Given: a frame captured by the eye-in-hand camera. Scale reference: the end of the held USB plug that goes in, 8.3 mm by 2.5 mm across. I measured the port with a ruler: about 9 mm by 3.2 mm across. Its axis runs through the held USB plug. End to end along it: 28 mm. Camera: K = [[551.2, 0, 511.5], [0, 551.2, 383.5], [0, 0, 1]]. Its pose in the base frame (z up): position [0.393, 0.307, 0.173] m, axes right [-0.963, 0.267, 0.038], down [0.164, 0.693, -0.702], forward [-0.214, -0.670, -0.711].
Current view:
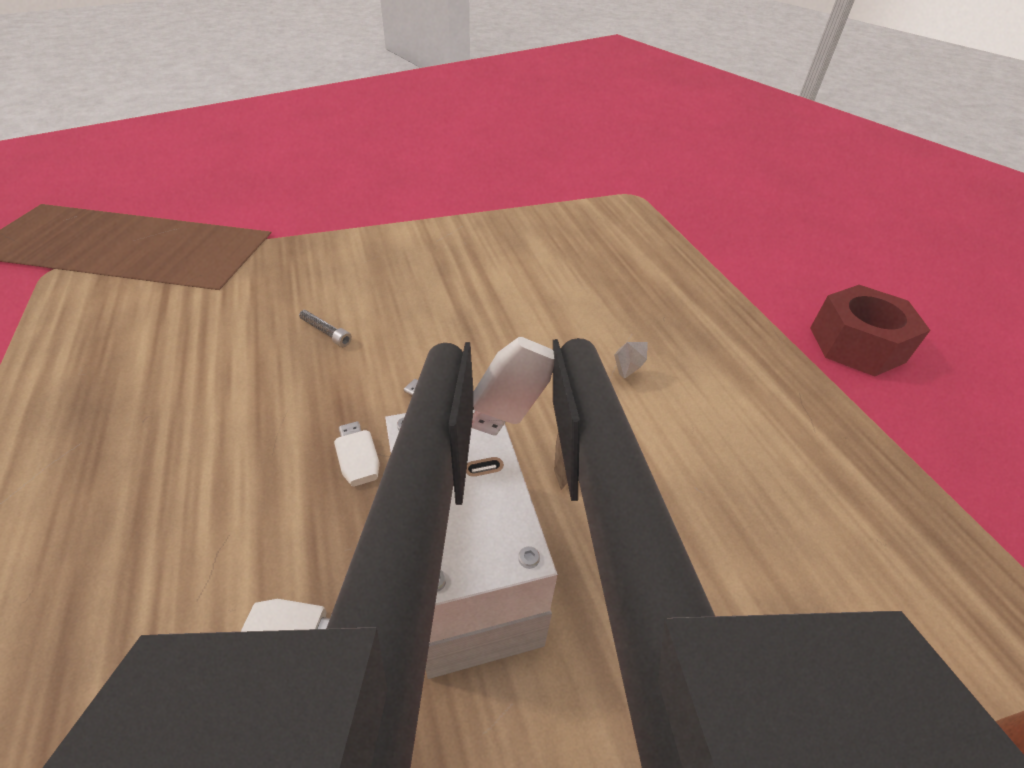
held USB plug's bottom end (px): (482, 428)
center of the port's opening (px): (484, 466)
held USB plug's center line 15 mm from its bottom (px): (509, 388)
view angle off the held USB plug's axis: 50.7°
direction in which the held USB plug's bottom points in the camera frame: [-0.47, 0.69, 0.55]
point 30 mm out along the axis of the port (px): (484, 391)
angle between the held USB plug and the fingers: 76.1°
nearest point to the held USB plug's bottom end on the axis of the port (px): (484, 423)
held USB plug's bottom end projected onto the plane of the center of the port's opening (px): (482, 471)
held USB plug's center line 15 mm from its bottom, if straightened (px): (482, 387)
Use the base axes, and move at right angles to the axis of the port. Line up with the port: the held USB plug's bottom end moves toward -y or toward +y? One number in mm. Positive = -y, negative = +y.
2
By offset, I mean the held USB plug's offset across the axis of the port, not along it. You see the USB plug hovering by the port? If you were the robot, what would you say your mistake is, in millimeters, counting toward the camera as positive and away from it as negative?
+2 mm
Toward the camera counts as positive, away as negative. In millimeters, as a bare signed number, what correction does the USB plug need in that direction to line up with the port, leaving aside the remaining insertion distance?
-2
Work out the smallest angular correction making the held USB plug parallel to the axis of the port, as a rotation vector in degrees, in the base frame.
[1, 26, 0]
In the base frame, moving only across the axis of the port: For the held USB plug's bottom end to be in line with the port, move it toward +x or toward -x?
-x
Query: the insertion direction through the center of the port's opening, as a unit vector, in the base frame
[0.00, 0.00, -1.00]
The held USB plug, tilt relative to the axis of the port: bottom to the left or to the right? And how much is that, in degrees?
25.8° left
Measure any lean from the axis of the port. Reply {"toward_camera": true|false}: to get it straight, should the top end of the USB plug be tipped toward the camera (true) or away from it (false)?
{"toward_camera": true}
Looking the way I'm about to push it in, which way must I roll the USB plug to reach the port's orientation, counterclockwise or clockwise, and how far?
Counterclockwise, 14.5°.
